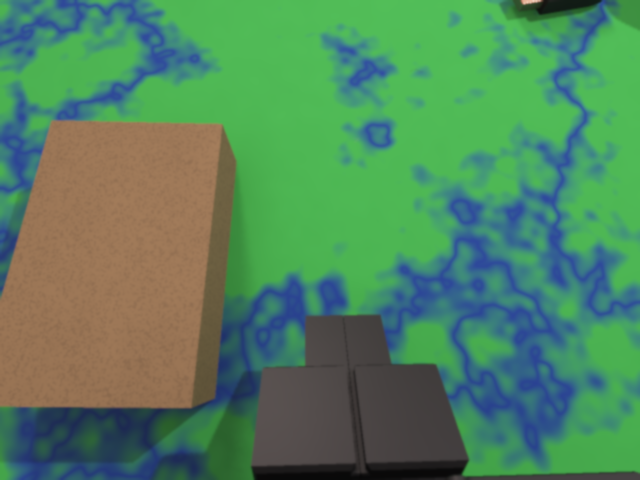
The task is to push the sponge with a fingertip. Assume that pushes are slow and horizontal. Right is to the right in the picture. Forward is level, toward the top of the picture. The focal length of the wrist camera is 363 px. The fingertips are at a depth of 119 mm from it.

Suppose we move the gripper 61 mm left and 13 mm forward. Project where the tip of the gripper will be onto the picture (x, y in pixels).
(158, 288)

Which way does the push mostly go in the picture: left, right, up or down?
left

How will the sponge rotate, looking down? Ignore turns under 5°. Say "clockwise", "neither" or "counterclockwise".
clockwise

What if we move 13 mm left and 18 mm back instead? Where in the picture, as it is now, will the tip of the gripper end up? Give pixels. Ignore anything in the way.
(301, 389)

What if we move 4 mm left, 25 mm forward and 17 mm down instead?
(328, 268)
